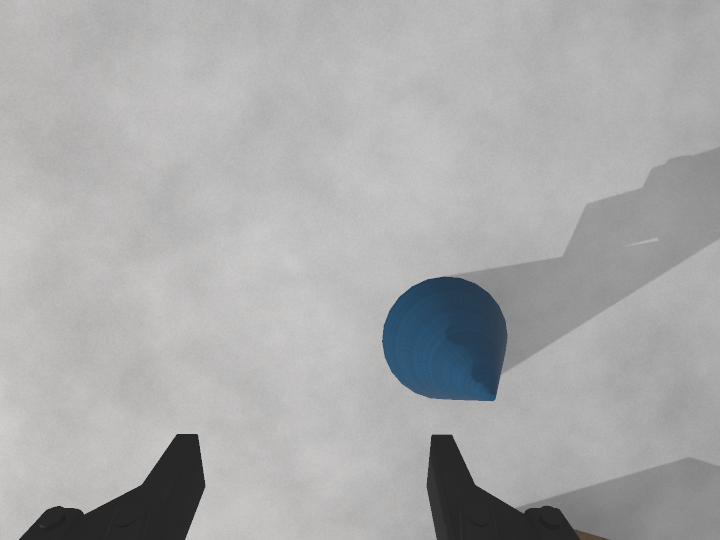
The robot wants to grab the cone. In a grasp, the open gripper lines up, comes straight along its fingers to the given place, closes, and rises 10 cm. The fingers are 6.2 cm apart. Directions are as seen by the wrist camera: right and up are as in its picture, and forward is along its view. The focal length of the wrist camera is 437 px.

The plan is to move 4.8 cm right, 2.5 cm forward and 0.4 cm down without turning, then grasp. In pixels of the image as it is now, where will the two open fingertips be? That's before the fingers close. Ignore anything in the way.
(376, 439) and (562, 440)

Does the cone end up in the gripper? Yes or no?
No

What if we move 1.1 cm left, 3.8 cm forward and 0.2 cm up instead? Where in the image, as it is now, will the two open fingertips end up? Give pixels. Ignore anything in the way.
(208, 410) and (380, 411)

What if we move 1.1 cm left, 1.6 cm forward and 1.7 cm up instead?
(185, 383) and (385, 384)

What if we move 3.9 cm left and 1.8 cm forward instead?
(97, 435) and (295, 436)
